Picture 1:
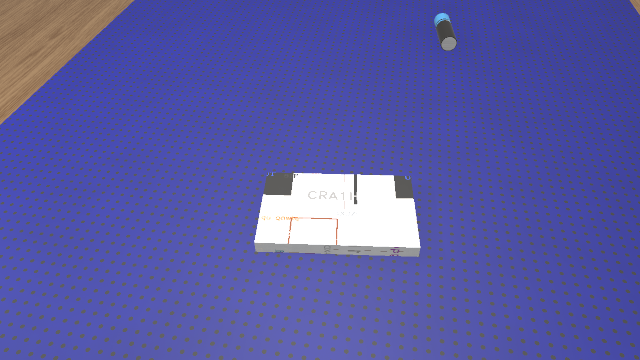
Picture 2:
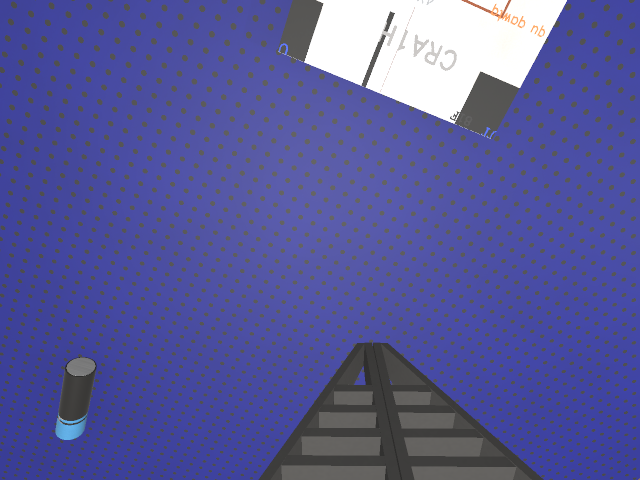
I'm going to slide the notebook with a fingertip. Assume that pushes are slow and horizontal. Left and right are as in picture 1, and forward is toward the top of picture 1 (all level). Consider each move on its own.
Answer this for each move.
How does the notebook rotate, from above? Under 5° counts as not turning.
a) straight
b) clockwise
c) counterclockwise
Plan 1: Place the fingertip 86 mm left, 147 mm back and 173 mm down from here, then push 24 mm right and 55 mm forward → b
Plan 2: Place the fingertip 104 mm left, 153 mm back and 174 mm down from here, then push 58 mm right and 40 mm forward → b
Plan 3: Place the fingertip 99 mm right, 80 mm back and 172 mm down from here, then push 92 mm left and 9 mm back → a
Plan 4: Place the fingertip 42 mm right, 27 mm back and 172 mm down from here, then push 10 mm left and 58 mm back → b
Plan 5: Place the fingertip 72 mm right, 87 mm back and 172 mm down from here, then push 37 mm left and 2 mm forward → a
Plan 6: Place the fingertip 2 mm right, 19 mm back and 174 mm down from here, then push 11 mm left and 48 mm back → a
